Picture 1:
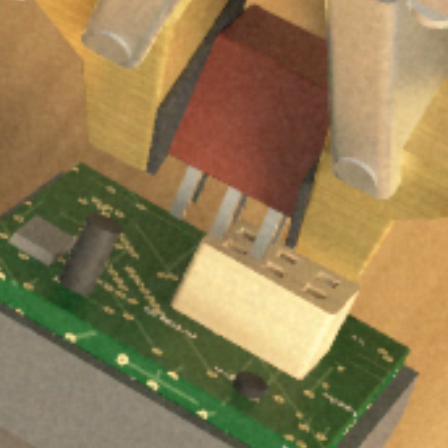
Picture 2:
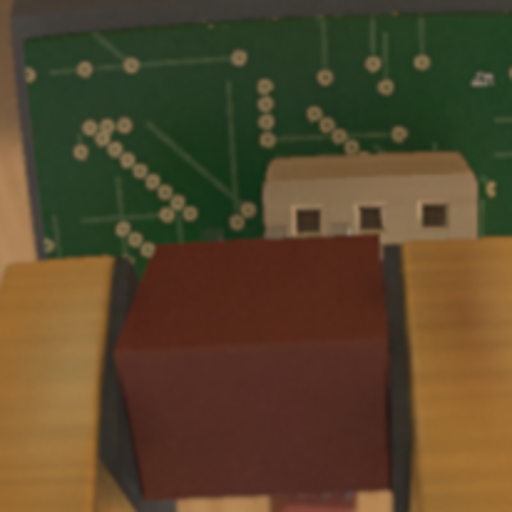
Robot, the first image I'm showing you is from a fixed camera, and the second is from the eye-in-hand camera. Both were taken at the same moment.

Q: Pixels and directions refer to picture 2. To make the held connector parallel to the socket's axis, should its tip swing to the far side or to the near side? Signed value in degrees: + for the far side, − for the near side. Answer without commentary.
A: 7
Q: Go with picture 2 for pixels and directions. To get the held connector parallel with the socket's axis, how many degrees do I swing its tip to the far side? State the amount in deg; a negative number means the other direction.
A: 7
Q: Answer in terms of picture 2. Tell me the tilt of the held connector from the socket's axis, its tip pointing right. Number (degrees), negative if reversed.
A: 1
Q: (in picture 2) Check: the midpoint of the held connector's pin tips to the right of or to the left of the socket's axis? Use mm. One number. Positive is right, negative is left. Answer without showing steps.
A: -8
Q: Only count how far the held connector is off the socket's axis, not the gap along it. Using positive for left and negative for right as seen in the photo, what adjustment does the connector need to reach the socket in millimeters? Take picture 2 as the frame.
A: -8 mm
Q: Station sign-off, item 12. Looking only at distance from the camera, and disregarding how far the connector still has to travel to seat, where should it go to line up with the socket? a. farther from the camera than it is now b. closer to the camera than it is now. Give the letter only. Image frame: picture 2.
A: b
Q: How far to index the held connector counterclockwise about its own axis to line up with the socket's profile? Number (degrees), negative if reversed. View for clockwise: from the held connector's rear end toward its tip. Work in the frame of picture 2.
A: -1
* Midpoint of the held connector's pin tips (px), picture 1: [224, 226]
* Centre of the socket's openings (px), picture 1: [281, 263]
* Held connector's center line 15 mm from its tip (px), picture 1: [272, 117]
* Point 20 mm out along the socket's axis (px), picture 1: [358, 112]
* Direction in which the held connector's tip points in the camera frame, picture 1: [-0.30, 0.81, 0.50]
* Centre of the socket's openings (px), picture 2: [372, 249]
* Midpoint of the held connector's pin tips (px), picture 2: [279, 263]
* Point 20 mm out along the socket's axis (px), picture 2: [386, 341]
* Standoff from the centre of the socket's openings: 1 mm
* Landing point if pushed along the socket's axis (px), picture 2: [279, 260]
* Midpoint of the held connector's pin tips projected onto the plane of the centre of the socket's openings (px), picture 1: [221, 231]
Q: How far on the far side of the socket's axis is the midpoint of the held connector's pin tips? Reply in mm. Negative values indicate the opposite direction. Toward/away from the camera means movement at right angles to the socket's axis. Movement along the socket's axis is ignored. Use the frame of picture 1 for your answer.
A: 0
